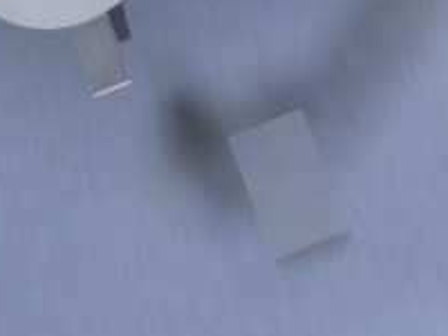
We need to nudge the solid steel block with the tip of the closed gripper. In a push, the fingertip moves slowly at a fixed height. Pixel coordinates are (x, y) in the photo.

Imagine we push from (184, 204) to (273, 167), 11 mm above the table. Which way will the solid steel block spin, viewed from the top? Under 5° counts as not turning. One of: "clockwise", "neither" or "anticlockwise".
clockwise
